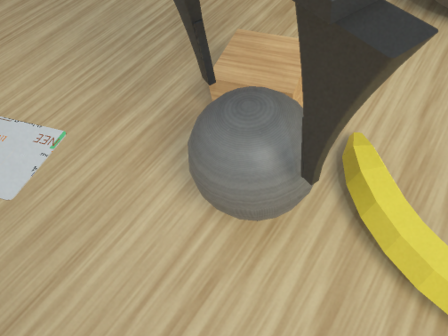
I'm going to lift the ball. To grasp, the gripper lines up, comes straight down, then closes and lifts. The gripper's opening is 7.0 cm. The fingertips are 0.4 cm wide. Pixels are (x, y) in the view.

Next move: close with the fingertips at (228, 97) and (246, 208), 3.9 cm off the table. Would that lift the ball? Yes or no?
Yes
